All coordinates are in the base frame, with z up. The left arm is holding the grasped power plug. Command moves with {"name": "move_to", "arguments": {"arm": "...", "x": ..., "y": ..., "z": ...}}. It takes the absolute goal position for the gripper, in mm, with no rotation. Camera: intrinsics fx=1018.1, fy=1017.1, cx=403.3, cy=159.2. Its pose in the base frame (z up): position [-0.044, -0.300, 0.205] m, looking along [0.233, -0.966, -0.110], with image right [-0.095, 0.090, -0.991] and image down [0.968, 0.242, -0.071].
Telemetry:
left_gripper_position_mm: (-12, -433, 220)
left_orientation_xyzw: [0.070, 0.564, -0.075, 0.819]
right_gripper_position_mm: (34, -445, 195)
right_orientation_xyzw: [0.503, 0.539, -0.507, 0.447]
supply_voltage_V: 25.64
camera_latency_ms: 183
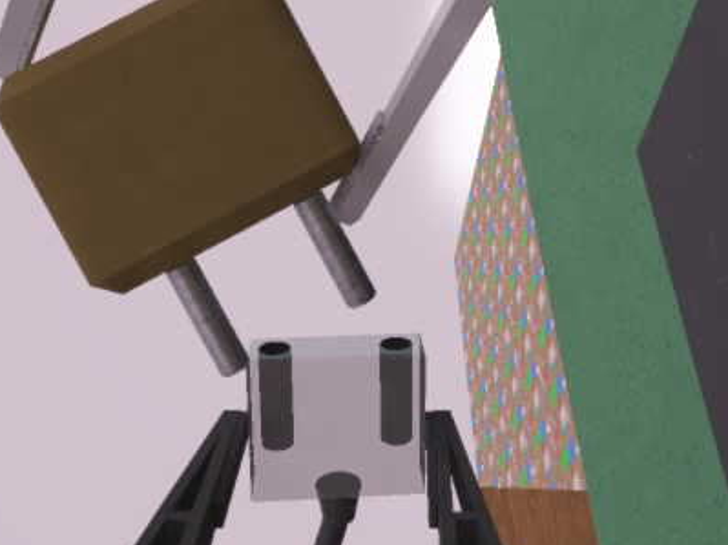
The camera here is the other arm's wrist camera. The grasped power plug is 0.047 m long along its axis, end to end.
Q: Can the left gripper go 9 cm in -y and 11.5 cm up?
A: {"name": "move_to", "arguments": {"arm": "left", "x": -12, "y": -523, "z": 335}}

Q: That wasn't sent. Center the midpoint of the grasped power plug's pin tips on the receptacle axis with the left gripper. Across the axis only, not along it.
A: {"name": "move_to", "arguments": {"arm": "left", "x": -12, "y": -454, "z": 215}}
